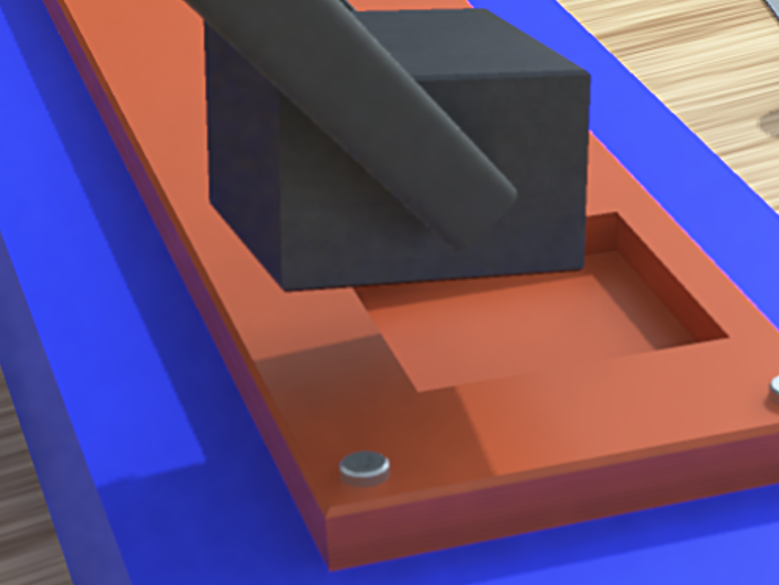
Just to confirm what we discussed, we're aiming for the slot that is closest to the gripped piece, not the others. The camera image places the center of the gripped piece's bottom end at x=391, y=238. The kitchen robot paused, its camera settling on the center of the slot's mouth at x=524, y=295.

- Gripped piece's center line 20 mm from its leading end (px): x=391, y=48
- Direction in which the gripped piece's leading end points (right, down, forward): [-0.06, 0.91, 0.42]
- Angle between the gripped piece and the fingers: 44.7°
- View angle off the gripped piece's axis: 73.5°
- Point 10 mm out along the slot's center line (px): x=522, y=213
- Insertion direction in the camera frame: [-0.02, 0.83, 0.55]
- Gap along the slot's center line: 13.1 mm
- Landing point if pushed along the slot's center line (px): x=397, y=349
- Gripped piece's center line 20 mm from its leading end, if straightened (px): x=380, y=56
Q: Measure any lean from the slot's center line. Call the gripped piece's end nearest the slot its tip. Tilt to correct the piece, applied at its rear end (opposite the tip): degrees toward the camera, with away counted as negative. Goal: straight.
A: 8.3°
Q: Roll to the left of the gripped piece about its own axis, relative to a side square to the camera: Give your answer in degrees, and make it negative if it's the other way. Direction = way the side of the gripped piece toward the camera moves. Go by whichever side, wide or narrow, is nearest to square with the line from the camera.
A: -16.8
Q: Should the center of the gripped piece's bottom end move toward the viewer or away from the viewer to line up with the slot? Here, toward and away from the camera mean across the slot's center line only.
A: Away
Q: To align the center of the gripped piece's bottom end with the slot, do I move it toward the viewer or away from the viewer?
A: Away
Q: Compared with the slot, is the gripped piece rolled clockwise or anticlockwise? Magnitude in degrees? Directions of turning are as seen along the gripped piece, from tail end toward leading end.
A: Anticlockwise, 1.0°
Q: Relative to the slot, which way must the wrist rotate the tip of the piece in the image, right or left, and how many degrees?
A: Right, 3.2 degrees
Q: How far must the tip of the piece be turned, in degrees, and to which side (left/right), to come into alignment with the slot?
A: 3.2 degrees, right
